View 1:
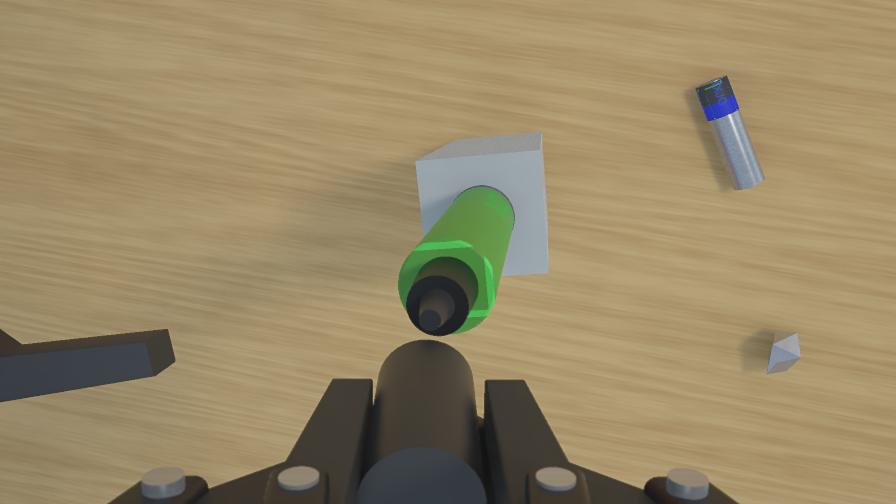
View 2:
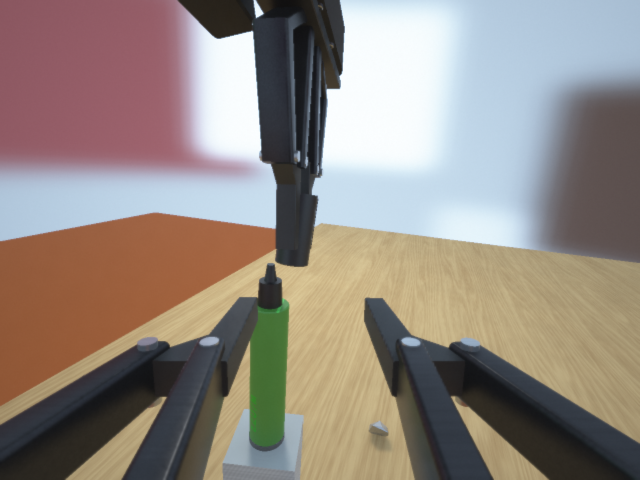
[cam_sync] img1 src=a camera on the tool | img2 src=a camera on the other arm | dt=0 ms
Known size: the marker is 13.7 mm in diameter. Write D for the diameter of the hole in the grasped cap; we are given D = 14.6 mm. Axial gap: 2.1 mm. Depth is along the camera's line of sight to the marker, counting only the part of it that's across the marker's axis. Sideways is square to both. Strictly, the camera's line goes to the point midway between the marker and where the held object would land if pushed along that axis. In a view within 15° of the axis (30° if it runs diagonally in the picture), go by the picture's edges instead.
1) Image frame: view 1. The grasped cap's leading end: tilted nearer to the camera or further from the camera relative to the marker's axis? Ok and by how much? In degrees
0.1 degrees nearer

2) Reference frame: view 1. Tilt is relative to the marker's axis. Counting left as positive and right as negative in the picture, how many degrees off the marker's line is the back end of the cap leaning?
-9.0°

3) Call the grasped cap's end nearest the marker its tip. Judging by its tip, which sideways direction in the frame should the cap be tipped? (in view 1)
Right

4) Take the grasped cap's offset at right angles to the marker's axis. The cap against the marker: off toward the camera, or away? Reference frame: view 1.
away

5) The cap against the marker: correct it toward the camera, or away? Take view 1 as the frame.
toward the camera
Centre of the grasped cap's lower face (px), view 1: [425, 383]
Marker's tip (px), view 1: [430, 320]
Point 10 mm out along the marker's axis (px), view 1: [420, 338]
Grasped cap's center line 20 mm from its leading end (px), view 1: [423, 440]
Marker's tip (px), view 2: [270, 264]
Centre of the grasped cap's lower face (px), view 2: [291, 262]
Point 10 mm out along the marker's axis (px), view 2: [271, 246]
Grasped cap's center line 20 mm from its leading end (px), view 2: [296, 225]
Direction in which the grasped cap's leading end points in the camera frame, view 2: [-0.15, 0.98, 0.12]
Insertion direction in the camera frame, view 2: [-0.06, 0.97, 0.25]
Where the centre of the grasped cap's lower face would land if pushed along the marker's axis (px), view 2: [291, 266]
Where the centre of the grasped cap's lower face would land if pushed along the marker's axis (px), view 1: [427, 378]

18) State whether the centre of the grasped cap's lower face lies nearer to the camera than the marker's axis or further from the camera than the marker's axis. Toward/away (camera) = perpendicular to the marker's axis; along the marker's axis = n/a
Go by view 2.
Nearer

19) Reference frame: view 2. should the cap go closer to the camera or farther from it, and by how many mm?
farther from the camera, 3.6 mm
